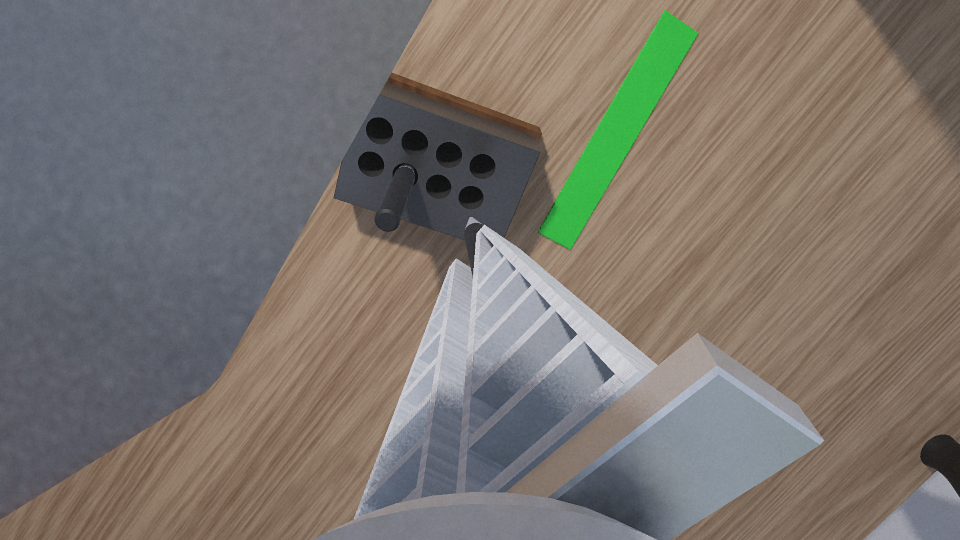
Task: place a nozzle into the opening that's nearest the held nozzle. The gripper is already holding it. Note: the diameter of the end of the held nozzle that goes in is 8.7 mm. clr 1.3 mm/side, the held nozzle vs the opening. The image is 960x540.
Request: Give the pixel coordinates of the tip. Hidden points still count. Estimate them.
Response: [471, 218]
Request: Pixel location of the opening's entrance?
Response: [471, 197]
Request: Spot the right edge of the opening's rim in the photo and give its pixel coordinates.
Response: [483, 198]
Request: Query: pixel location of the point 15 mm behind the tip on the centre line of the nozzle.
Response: [474, 229]
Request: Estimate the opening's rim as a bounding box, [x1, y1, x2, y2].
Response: [458, 185, 483, 209]
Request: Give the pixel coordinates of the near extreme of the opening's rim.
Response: [471, 185]
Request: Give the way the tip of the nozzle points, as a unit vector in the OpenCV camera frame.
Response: [-0.10, -0.36, 0.93]
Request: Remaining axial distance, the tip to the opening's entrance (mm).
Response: 22.1 mm
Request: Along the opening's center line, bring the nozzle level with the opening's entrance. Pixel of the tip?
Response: [472, 198]
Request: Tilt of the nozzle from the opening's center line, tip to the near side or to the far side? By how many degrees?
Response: Far side, 9.5 degrees
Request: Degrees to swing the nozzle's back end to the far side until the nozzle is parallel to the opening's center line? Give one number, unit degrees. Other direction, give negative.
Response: +9.5
